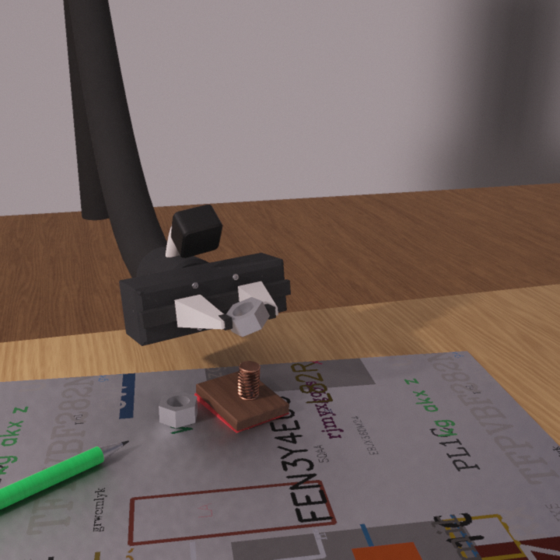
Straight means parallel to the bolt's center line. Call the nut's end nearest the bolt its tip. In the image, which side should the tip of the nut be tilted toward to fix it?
Left

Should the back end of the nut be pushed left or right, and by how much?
Right, 26°

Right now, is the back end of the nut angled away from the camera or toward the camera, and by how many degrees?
Toward the camera, 5 degrees
